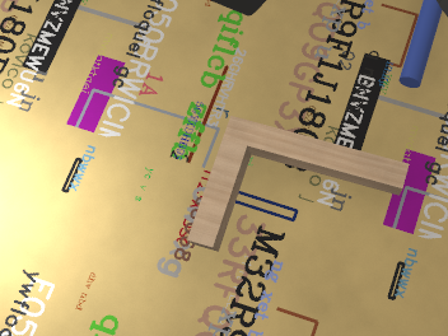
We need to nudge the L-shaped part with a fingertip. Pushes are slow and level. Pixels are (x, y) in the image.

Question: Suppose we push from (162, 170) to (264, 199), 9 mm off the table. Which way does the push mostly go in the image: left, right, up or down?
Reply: right

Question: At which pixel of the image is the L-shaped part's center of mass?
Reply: (281, 170)

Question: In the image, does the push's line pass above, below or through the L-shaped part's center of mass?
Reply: Below it

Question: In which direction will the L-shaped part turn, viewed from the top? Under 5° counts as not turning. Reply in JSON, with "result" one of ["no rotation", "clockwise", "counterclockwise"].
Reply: {"result": "counterclockwise"}
